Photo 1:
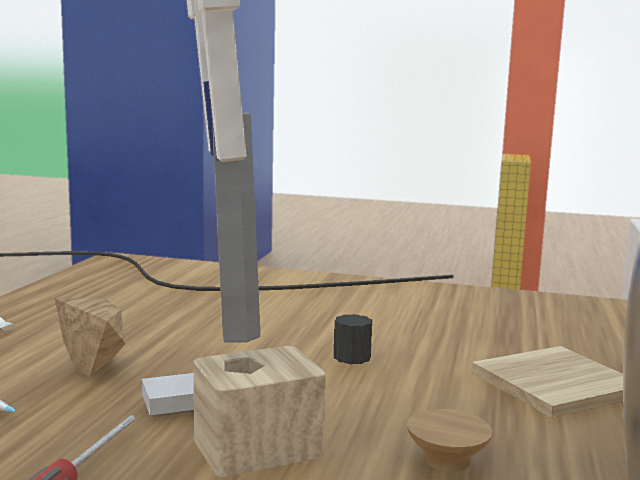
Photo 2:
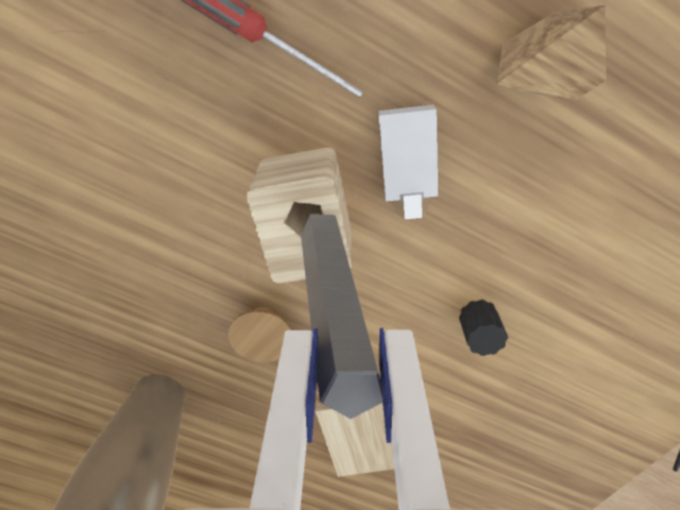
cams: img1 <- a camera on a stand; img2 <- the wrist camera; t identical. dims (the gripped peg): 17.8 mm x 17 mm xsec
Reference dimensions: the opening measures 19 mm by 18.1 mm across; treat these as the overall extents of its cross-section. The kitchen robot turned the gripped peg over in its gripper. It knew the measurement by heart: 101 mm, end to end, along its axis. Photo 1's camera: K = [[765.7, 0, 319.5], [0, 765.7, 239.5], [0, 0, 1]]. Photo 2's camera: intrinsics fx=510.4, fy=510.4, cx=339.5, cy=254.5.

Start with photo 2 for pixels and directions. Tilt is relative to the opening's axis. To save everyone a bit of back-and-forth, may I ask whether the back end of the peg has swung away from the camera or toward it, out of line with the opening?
Toward
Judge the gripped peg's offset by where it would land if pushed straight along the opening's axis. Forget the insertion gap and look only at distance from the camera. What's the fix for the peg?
Move it away from the camera.
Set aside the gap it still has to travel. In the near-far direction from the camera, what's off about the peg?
It's too near the camera.
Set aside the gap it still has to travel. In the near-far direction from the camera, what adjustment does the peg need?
Move it farther from the camera.
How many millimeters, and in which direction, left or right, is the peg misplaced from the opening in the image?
7.6 mm, right
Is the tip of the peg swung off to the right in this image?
No.
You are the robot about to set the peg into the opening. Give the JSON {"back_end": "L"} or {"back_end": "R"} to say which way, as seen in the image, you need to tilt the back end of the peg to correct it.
{"back_end": "L"}
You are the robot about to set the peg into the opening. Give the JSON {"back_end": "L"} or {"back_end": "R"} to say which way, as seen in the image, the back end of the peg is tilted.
{"back_end": "R"}
